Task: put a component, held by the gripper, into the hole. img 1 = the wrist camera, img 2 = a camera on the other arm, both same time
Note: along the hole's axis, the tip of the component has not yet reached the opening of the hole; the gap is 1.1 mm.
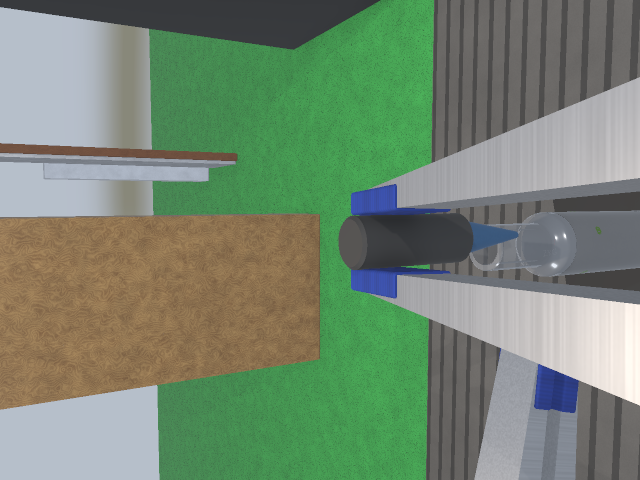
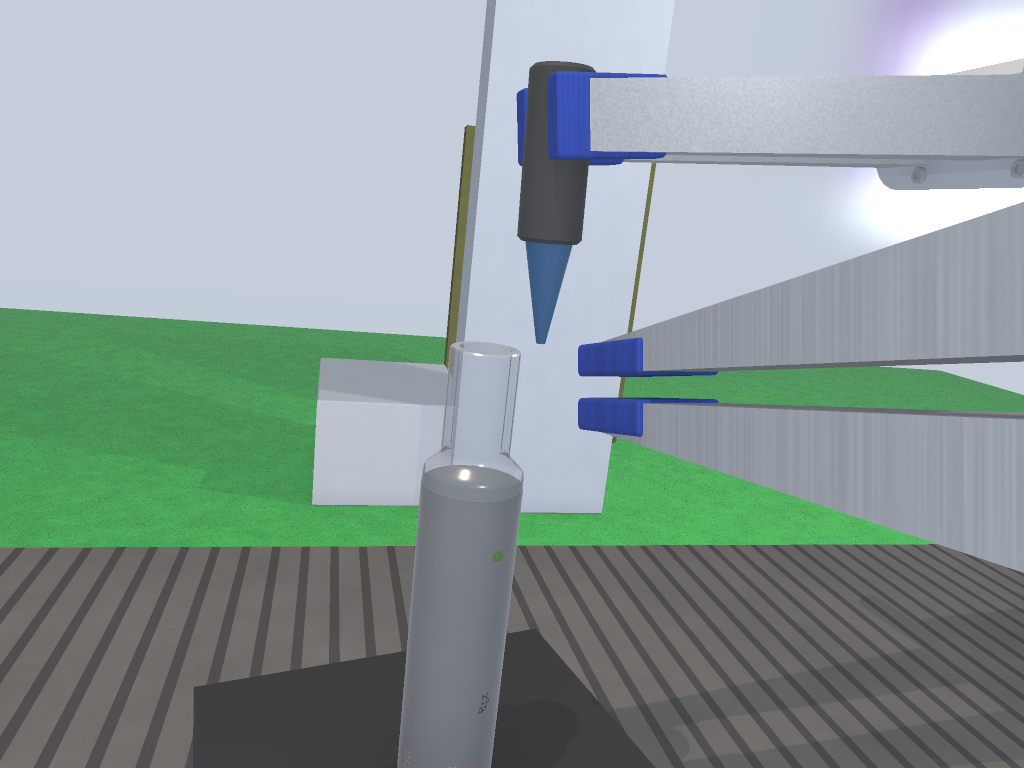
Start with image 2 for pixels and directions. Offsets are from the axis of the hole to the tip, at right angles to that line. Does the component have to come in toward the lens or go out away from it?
in
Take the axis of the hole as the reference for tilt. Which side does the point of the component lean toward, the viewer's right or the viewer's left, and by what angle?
The viewer's right, 1.9°
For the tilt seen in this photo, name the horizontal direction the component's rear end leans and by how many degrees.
Left, 1.9°
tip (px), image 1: (515, 234)
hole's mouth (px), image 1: (484, 247)
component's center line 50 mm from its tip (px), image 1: (394, 240)
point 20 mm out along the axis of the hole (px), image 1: (442, 250)
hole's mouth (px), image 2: (485, 348)
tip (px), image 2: (540, 343)
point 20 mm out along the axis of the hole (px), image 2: (494, 264)
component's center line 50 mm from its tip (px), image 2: (557, 136)
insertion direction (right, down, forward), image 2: [-0.11, 0.97, 0.23]
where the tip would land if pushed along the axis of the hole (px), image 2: (540, 347)
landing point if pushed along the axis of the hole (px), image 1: (518, 234)
